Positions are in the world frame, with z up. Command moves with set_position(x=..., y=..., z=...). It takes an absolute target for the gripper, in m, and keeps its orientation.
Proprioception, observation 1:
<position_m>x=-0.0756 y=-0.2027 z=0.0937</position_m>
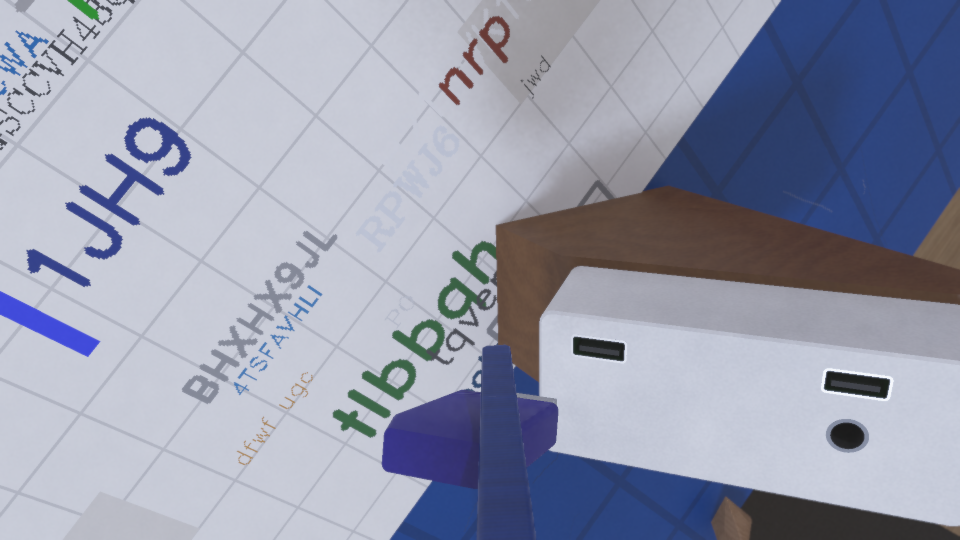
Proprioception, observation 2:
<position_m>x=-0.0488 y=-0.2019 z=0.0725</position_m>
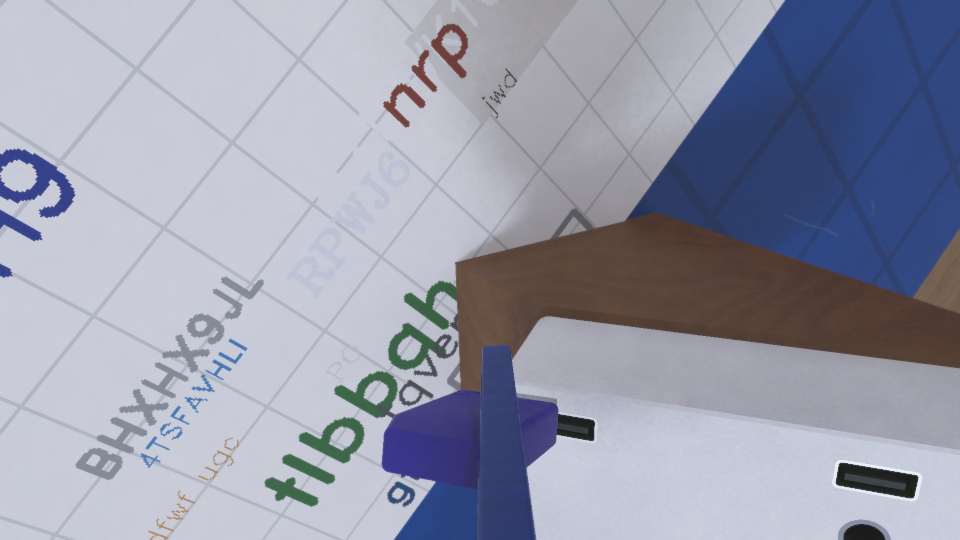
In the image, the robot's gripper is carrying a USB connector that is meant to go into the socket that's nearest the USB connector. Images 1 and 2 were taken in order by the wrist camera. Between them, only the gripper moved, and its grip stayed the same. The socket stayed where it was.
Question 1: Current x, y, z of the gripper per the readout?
x=-0.0488 y=-0.2019 z=0.0725
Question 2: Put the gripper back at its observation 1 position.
set_position(x=-0.0756, y=-0.2027, z=0.0937)
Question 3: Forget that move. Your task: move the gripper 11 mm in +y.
set_position(x=-0.0488, y=-0.1909, z=0.0725)
